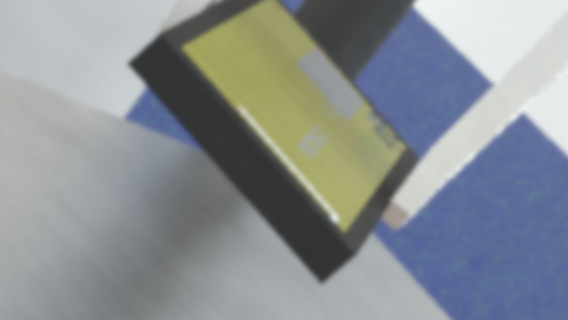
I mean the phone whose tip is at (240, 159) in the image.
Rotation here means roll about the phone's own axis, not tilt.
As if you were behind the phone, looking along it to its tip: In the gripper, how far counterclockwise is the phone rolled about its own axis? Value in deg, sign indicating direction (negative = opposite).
11.2
